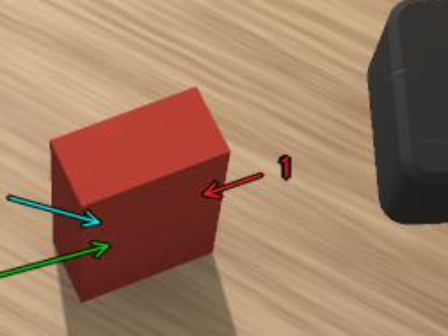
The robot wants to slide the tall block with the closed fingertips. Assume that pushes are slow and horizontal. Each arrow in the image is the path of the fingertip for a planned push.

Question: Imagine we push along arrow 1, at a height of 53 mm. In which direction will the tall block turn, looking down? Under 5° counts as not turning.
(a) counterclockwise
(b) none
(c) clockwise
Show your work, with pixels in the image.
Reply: The push goes from (261, 175) to (204, 194).
In the image, it goes mostly left.
The center of mass is at (136, 199). Projected to the push's height, it's at (137, 185).
The push's line passes below the center of mass.
Pushing left, below the center of mass, turns it clockwise.
Answer: c
